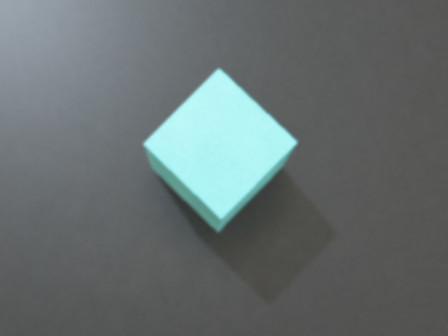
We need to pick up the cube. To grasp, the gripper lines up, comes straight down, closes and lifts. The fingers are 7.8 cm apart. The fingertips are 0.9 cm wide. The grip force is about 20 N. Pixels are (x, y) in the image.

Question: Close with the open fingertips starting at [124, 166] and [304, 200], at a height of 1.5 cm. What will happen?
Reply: It's held firmly, and lifts cleanly.
